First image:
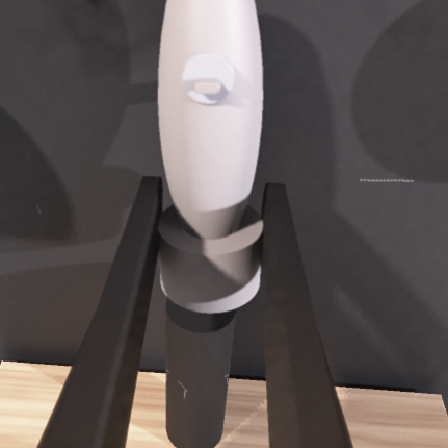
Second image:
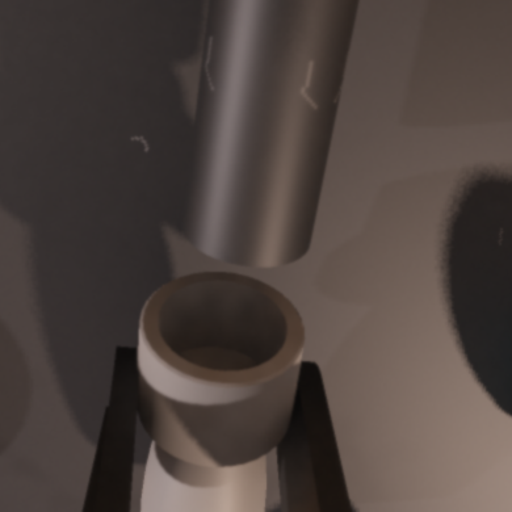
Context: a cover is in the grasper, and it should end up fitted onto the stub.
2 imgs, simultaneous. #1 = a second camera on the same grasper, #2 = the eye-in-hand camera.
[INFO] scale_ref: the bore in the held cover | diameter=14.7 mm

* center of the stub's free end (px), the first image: (201, 305)
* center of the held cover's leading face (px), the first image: (209, 280)
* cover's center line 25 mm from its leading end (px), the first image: (210, 163)
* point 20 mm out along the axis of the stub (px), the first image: (205, 231)
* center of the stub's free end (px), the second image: (246, 231)
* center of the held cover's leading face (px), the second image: (222, 322)
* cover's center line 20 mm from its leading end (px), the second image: (209, 441)
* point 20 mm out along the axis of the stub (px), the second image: (223, 373)
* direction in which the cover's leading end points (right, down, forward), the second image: [0.06, -0.85, -0.53]
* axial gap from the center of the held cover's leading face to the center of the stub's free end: 10.4 mm
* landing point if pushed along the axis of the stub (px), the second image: (234, 244)
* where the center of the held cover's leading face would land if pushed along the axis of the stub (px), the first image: (207, 316)
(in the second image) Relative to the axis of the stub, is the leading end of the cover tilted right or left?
left
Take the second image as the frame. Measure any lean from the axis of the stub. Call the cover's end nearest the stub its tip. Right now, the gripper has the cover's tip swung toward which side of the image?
Left
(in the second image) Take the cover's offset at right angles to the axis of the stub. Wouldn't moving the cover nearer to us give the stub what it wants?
No
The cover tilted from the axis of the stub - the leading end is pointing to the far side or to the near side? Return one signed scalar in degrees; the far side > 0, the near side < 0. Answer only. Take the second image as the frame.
-7
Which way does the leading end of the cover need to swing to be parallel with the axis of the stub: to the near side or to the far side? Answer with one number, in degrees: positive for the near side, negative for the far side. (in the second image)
-7
